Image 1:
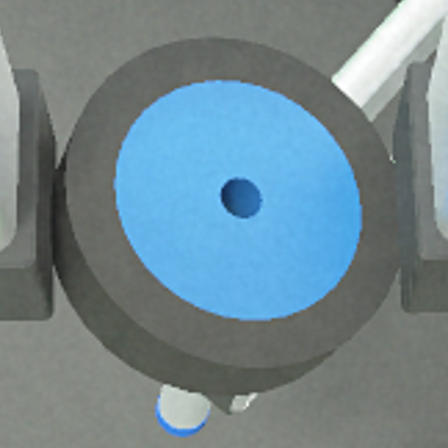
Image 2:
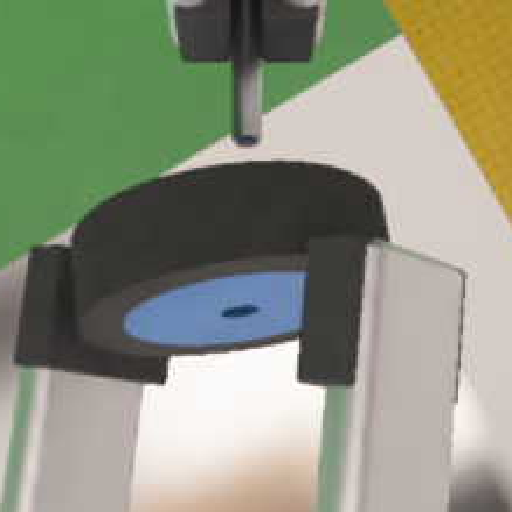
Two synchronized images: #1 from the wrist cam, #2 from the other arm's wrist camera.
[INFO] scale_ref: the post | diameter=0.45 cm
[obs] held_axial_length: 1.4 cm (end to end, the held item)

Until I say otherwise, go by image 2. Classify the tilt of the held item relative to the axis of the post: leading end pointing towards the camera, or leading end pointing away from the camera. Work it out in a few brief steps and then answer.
If it were straight, the held item would be seen about 75° from end-on
It's seen about 69° from end-on
Its tail end leans 75 - 69 = 6° towards the camera, so its leading end points away from the camera
So: Away
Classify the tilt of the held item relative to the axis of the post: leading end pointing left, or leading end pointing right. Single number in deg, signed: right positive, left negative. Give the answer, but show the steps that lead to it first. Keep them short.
Leading end at (227, 222)
10 mm back along its center line: (236, 288)
If it were straight, that would be at (226, 290)
The difference has a component of 9.8 px right
At about 7.04 px/mm, that's 9.8 / 7.04 = 1.4 mm
Its tail end leans asin(1.4 / 10) = 8° that way, so its leading end points left
So: -8
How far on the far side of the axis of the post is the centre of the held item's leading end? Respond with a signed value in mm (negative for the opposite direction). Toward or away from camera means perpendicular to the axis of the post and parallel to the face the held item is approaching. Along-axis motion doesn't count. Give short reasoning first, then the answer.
Image 2: leading end at (227, 222), post at (246, 144)
Image 1: leading end at (211, 238), post at (224, 275)
Let g be the gap along the axis, d the offset away from image 2's camera, and s the offset to the right in image 2
s ≈ -2.8 mm
In image 2 it looks 11.4 mm out along the axis: 0.95 g + 0.32 d = 11.4
In image 1 it looks 4.2 mm out along the axis: 0.4 g - 0.84 d - 0.36 s = 4.2
Solving: g = 11.4 mm, d = 1.6 mm
So: 1.6
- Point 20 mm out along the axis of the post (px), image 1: (243, 216)
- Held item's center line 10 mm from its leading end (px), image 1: (233, 208)
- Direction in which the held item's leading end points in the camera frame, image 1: [-0.30, 0.25, 0.92]
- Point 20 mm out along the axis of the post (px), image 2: (246, 277)
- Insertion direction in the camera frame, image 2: [0.00, -0.96, 0.30]
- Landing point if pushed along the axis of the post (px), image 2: (227, 148)
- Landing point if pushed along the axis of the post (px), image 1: (202, 270)
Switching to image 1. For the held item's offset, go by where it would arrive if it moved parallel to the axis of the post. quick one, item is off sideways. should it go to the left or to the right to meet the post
to the right
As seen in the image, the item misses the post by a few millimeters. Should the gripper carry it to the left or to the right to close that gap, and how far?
To the right, 3.2 mm
